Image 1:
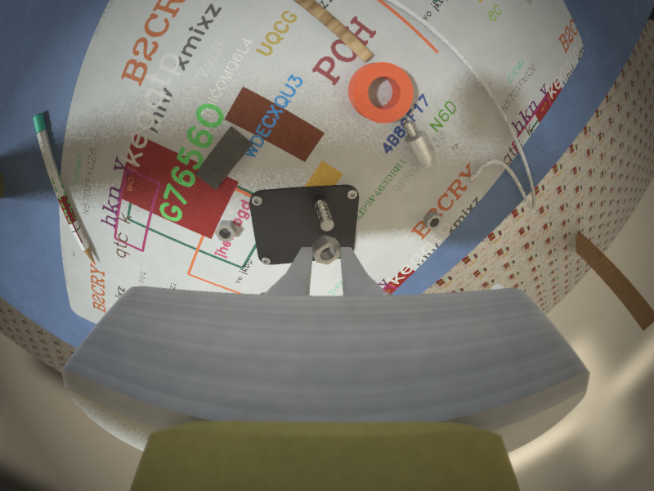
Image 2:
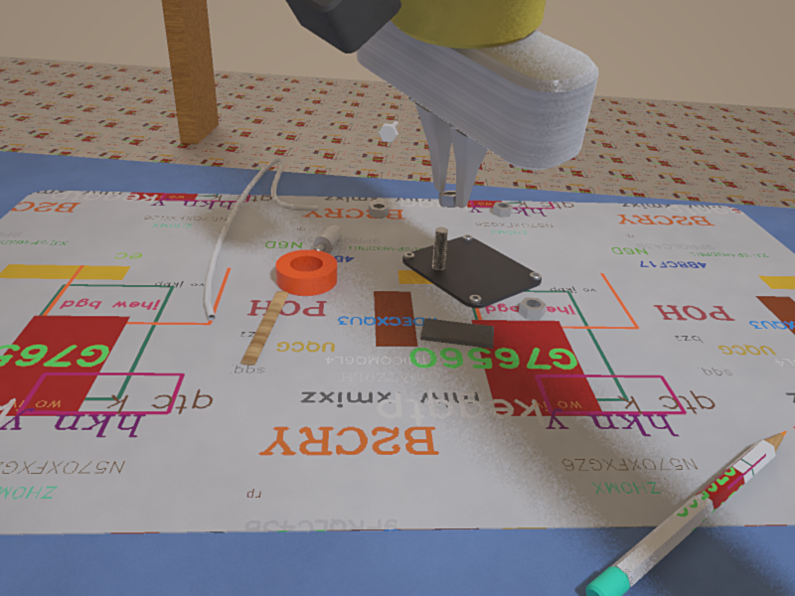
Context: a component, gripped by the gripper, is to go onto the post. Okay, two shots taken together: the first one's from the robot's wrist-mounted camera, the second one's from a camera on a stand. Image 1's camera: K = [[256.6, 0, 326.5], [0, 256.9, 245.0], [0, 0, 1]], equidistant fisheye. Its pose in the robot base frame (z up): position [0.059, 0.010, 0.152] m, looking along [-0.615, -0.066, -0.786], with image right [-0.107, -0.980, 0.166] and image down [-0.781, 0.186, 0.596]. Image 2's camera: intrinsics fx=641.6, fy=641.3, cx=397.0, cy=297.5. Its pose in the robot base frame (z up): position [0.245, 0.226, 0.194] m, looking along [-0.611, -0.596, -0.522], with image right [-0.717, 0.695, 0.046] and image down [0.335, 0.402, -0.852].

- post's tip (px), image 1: [327, 225]
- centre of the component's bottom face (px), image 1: [323, 246]
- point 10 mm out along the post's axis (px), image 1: [330, 235]
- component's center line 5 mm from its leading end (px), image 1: [327, 251]
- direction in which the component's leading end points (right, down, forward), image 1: [-0.35, -0.59, 0.73]
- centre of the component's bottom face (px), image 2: [451, 204]
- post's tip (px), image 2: [441, 229]
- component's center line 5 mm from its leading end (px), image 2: [450, 196]
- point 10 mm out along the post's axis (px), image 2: [443, 214]
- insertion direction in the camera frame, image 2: [-0.05, 0.85, 0.52]
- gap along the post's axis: 18 mm
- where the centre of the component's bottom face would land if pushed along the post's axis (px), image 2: [448, 232]
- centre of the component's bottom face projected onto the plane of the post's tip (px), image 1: [318, 227]

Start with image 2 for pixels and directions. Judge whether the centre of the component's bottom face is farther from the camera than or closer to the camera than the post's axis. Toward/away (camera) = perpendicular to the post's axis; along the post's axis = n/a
closer

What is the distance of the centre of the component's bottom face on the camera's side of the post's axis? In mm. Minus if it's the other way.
+3

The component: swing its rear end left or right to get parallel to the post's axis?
right

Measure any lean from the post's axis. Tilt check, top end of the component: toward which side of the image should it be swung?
Right

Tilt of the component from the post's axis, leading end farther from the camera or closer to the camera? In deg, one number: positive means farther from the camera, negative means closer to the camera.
-9

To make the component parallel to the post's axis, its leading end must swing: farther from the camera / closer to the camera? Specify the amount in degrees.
9° farther

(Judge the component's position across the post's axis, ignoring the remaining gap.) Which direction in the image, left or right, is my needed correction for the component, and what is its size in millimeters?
Left, 4 mm

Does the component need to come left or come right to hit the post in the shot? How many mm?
Left, 4 mm

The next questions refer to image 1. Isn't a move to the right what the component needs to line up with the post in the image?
Yes
